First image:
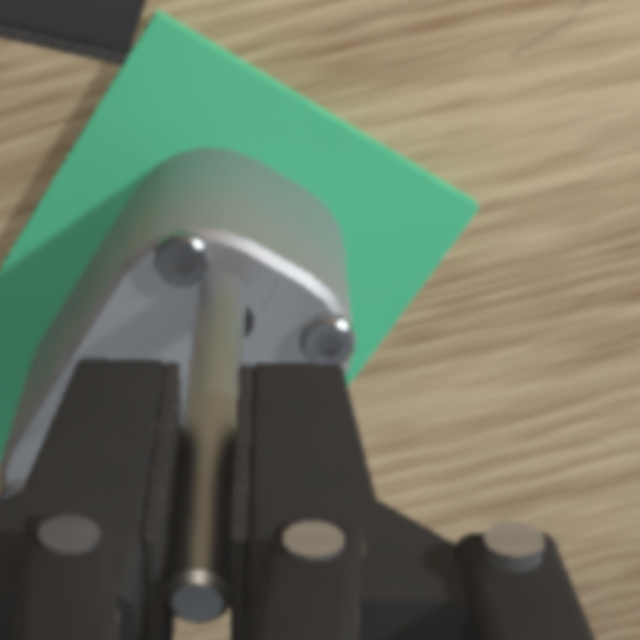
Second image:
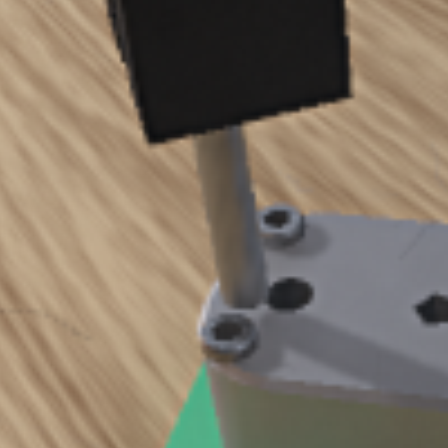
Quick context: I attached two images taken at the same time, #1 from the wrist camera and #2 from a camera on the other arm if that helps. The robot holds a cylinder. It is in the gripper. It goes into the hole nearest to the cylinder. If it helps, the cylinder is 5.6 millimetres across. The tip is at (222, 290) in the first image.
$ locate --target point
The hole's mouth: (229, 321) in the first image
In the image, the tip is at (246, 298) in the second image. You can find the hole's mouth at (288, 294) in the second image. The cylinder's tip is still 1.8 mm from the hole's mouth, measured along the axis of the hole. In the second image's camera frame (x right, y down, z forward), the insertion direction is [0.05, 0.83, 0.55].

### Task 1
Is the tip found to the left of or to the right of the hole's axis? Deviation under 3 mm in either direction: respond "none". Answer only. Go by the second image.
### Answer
Left
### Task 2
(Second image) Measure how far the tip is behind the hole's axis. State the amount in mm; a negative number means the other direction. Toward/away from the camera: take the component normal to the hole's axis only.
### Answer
-2
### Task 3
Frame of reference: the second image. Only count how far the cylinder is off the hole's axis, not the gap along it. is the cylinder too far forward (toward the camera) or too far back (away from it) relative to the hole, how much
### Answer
too far forward, 2 mm
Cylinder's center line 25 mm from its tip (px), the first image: (213, 398)
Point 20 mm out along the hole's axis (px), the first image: (223, 406)
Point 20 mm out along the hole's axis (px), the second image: (267, 156)
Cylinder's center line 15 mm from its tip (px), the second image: (228, 194)
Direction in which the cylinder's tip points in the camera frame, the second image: [0.05, 0.83, 0.55]
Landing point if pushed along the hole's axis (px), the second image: (248, 309)
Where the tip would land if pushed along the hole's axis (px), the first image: (222, 283)
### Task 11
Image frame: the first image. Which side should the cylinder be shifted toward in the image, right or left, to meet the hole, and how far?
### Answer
Right, 1 mm
